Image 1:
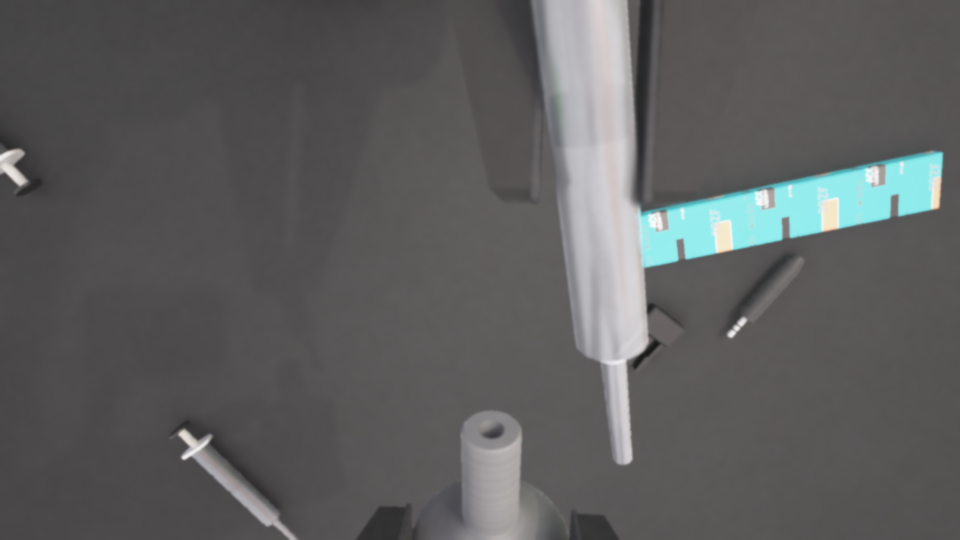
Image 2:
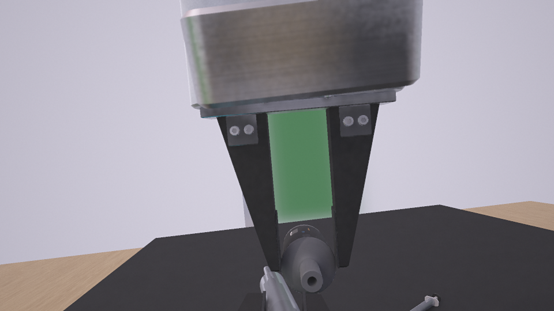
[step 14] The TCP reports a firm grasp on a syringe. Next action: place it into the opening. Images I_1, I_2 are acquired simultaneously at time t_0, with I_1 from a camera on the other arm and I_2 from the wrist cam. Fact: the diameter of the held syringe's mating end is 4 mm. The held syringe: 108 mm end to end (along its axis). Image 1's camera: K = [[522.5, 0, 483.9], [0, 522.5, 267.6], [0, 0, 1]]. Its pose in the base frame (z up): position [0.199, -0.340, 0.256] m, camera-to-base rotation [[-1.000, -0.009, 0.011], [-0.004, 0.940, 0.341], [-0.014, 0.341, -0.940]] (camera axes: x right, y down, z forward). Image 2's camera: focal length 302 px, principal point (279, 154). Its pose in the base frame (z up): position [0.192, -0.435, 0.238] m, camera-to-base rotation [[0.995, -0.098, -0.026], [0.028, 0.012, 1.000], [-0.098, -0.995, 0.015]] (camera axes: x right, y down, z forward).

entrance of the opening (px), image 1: (491, 429)
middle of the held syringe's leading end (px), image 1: (622, 457)
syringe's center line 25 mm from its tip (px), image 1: (610, 335)
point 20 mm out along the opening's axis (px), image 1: (492, 340)
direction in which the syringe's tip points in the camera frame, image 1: [0.18, 0.90, 0.40]
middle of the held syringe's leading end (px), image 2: (266, 269)
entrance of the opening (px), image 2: (312, 281)
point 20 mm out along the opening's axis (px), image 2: (315, 295)
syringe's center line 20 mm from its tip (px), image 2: (271, 281)
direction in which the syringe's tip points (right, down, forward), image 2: [-0.15, 0.10, 0.98]
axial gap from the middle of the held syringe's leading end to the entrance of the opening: 1.8 mm
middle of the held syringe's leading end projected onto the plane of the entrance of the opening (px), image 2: (266, 268)
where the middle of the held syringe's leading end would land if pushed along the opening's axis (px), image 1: (621, 465)
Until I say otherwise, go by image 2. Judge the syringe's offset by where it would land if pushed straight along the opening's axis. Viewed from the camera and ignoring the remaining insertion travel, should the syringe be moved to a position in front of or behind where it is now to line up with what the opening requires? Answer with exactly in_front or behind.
behind
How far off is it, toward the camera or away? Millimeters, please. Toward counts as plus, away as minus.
+6.2 mm
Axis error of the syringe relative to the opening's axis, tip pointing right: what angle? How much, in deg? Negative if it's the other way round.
-10
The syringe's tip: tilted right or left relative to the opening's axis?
left
